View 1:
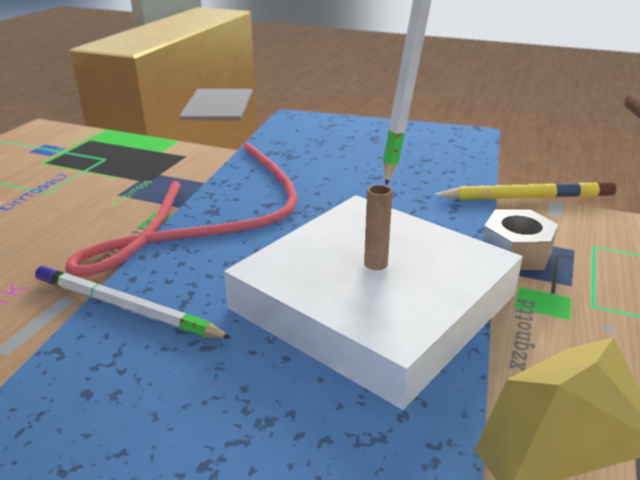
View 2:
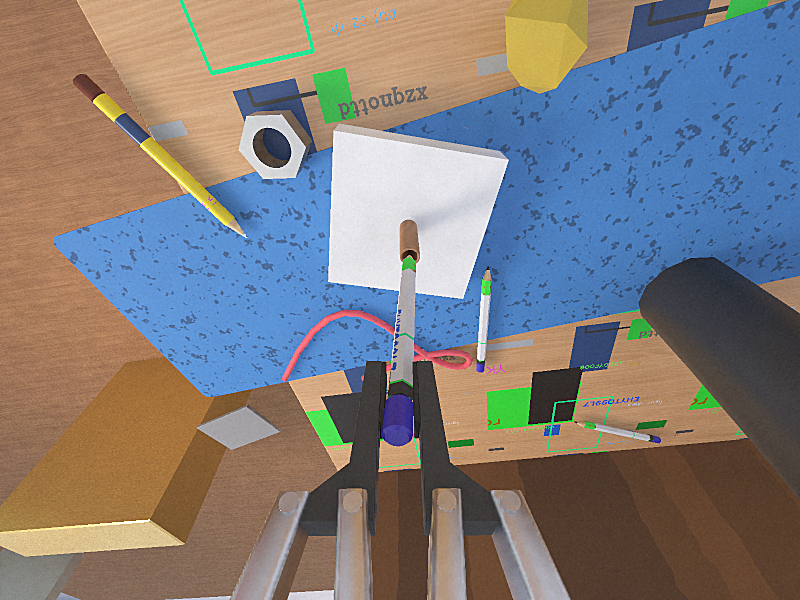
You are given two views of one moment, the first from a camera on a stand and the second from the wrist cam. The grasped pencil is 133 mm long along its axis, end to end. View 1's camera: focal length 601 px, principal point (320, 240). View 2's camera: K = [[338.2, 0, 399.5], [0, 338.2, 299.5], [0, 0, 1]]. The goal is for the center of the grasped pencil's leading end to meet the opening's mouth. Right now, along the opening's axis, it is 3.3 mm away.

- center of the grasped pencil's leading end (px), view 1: (386, 184)
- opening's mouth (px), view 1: (379, 189)
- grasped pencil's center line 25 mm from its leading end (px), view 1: (395, 137)
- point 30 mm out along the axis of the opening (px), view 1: (382, 132)
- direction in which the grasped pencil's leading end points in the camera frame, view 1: [-0.12, 0.85, 0.52]
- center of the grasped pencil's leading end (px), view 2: (409, 255)
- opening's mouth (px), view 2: (410, 257)
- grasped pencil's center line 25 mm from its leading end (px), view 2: (408, 272)
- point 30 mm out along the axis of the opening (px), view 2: (411, 283)
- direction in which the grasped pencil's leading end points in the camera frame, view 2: [0.05, -0.50, 0.86]
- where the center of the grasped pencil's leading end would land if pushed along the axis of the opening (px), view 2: (409, 252)
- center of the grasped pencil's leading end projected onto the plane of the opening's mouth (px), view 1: (386, 190)
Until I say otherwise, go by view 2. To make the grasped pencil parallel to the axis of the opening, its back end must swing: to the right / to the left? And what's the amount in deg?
right, 3 degrees
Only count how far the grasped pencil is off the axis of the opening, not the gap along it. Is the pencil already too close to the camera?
Yes
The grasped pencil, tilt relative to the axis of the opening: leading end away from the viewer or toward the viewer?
away
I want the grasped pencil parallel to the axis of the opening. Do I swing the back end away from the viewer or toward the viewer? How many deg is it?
away, 6 degrees
